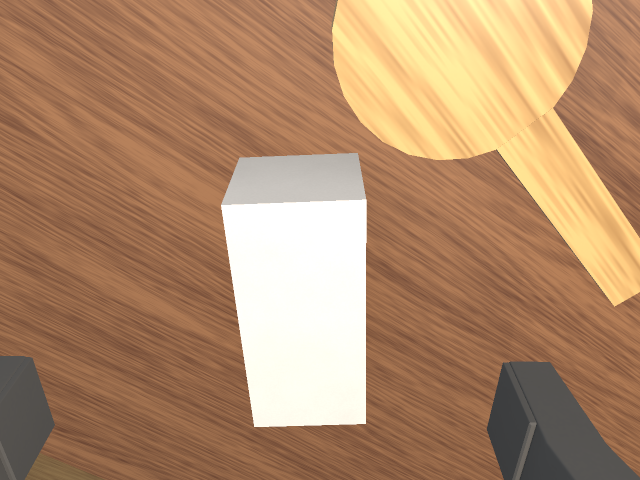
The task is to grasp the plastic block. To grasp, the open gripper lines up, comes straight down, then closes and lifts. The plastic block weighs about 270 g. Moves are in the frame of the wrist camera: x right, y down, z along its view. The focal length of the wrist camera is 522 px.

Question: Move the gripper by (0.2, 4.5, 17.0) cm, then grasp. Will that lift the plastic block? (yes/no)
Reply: no

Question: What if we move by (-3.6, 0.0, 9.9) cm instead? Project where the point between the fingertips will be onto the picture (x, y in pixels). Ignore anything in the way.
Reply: (204, 322)

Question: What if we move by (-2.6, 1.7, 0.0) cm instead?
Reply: (151, 471)
